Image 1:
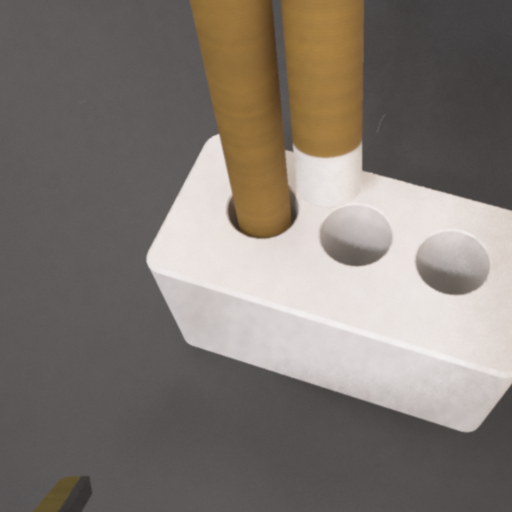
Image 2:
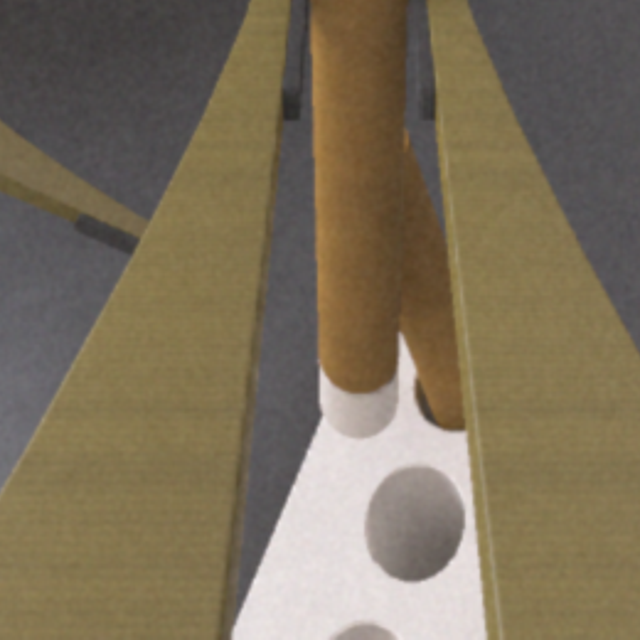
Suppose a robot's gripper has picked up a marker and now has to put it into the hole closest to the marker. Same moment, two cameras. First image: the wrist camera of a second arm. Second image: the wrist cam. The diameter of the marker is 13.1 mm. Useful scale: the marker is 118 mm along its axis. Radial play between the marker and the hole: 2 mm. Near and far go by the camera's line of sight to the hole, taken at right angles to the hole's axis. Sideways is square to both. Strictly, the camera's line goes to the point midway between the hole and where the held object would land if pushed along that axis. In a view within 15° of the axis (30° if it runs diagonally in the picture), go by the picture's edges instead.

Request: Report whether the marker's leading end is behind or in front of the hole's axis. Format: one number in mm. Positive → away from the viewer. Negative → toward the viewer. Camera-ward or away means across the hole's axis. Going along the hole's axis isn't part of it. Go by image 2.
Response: 7.7
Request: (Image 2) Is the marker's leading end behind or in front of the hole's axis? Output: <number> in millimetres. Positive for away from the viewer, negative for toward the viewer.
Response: 7.7
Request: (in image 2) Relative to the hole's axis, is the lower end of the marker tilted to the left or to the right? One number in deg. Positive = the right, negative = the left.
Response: -14.9
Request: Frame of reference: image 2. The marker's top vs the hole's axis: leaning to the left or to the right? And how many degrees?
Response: 14.9° right
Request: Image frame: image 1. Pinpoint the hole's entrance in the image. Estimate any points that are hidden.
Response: [356, 233]
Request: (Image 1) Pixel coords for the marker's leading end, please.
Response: [329, 190]
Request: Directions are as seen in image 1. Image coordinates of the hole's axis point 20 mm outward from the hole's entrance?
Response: [360, 178]
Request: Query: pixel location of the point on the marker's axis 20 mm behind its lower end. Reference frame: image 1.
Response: [325, 96]
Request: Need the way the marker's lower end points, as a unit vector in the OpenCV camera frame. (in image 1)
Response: [0.04, 0.63, 0.77]
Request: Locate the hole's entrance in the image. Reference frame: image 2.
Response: [415, 519]
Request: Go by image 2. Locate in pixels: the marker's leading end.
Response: [359, 401]
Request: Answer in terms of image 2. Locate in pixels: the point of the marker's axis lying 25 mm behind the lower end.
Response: [359, 296]
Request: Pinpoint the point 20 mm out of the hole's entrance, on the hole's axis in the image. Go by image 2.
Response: [383, 447]
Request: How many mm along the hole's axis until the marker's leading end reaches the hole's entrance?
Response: 21.7 mm
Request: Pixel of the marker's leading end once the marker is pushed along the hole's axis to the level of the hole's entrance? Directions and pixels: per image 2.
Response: [393, 479]
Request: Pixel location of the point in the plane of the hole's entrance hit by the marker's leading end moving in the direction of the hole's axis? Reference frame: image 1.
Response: [328, 249]
